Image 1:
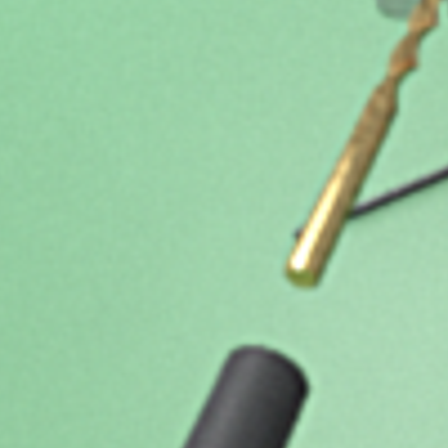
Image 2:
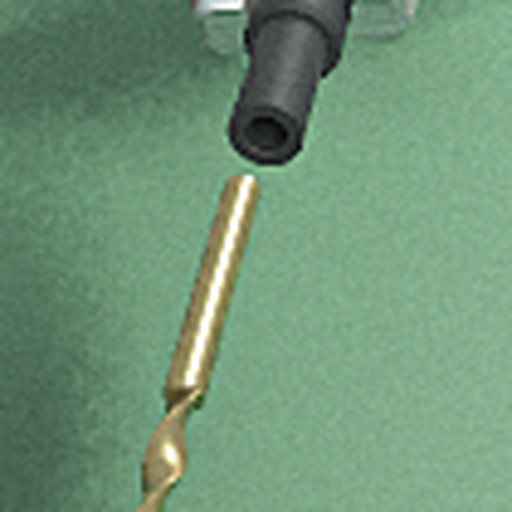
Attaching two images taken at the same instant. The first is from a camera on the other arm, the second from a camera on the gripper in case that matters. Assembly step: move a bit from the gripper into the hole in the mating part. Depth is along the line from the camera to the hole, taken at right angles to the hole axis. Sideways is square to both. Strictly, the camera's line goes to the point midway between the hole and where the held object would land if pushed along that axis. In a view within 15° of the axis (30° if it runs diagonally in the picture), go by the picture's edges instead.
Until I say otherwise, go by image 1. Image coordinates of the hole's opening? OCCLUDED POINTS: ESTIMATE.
(267, 377)
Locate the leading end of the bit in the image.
(301, 278)
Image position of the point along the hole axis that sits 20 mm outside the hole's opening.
(339, 221)
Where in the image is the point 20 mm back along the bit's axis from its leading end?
(366, 139)
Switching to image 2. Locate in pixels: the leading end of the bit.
(243, 187)
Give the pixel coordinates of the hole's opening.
(265, 135)
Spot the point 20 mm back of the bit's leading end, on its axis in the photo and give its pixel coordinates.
(197, 346)
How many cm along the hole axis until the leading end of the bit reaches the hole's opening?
1.01 cm
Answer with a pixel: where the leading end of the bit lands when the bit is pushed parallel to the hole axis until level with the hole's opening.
(263, 120)
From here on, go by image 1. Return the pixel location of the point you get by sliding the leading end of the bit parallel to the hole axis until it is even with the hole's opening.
(261, 361)
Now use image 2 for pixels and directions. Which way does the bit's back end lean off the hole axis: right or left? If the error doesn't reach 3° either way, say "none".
none
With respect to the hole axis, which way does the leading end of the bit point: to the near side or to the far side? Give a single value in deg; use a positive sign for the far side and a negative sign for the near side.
0
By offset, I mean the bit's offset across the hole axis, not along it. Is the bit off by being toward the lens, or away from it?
Toward the lens, 1.7 mm.
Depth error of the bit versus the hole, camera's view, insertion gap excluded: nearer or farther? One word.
nearer
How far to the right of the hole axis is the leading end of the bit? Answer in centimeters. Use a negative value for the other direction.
-0.06
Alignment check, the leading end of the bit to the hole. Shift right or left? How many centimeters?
0.06 cm right
